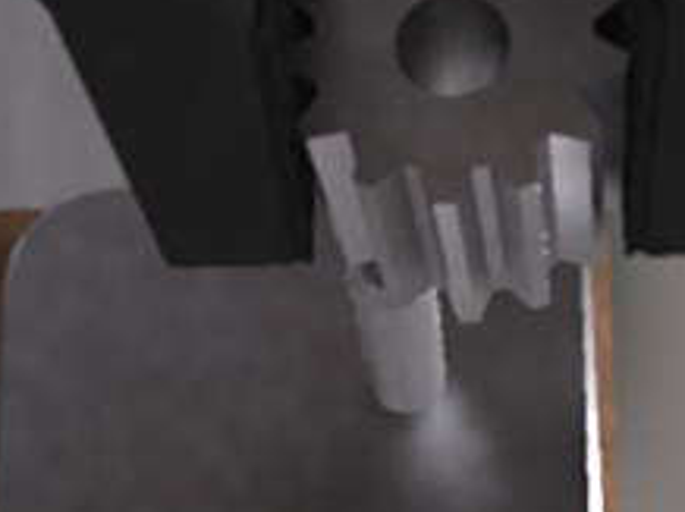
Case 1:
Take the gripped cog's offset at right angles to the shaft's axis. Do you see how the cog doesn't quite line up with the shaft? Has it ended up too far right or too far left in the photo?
It's ended up too far right.
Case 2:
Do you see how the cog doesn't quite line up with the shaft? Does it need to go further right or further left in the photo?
It needs to go further left.
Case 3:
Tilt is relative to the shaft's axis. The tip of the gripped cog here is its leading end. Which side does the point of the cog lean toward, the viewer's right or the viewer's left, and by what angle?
The viewer's right, 3.0°
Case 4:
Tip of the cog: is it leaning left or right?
Right.
